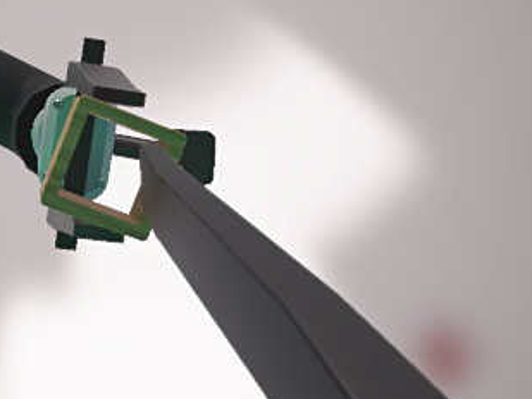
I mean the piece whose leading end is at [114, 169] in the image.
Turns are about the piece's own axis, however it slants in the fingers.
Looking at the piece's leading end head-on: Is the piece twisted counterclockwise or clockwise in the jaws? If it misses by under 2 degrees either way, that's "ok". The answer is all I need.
Clockwise
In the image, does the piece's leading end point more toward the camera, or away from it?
Toward
